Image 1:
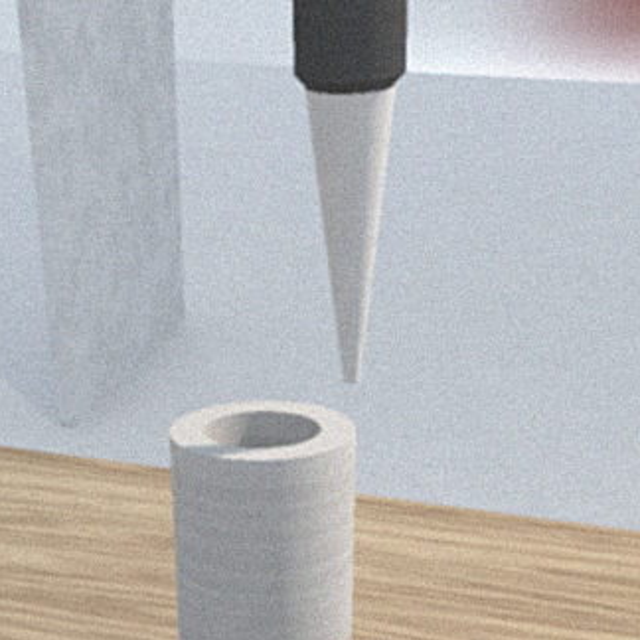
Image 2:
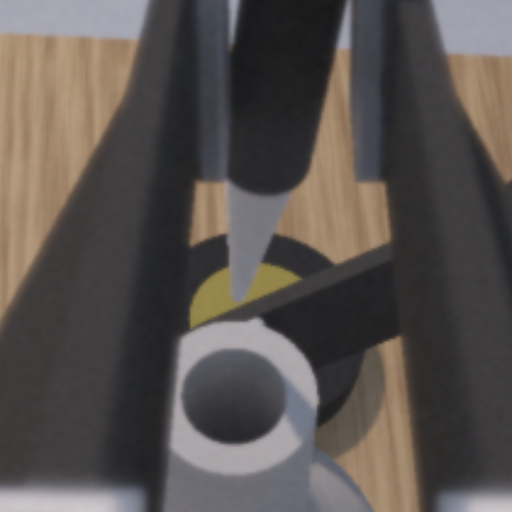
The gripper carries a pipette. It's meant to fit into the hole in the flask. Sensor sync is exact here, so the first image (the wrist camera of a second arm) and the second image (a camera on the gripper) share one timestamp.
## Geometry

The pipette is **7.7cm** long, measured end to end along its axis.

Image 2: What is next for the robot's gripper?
Tilt the pipette's rear end 5° to the left, pivoting on its leading end. Move the pipette 0.0087 m nearer to the camera. Then guide it straight in.
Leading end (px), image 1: [351, 380]
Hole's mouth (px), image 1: [262, 429]
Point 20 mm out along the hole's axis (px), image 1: [260, 205]
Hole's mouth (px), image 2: [233, 395]
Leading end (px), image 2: [238, 296]
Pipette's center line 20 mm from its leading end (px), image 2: [257, 189]
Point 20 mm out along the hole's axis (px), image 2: [236, 296]
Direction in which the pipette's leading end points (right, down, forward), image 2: [-0.09, 0.65, 0.76]
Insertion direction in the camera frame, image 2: [-0.01, 0.65, 0.76]
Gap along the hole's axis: 0.0054 m
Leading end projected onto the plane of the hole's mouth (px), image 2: [237, 322]
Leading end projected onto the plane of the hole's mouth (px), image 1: [349, 438]
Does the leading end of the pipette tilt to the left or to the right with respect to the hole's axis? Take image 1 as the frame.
Right
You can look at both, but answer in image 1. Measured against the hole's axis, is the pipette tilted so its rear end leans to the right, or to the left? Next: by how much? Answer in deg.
Left, 2°
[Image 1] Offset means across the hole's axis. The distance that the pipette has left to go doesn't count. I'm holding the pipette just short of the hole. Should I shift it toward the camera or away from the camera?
I should shift it away from the camera.
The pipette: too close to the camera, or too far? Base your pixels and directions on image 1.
Too close
